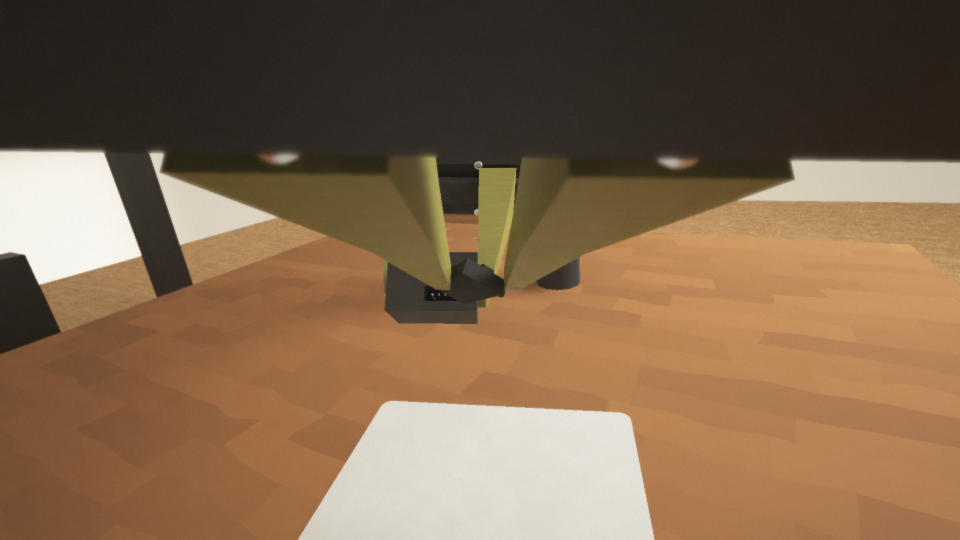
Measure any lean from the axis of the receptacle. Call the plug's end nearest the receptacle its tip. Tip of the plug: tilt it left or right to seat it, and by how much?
Right by 34°

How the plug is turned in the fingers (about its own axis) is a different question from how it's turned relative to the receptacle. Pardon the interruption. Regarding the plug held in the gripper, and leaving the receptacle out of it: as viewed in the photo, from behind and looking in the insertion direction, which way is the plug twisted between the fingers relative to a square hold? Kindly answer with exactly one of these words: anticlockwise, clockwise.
clockwise

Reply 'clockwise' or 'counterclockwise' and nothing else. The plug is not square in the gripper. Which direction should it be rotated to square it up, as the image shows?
counterclockwise

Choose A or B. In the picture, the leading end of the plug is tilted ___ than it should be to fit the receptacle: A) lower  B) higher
B

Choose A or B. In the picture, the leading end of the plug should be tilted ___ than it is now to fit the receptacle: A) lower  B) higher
A

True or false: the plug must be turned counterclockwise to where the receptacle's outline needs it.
True

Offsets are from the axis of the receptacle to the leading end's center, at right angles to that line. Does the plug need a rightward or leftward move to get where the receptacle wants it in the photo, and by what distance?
Leftward, 2 mm

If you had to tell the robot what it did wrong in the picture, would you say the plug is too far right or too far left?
I'd say it's too far right.
